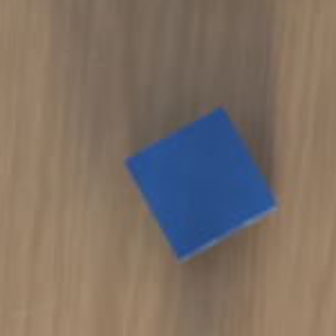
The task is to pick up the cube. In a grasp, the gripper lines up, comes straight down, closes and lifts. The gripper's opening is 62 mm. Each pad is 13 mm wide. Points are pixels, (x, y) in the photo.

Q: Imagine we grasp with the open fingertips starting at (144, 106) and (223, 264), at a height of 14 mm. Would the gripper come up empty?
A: No
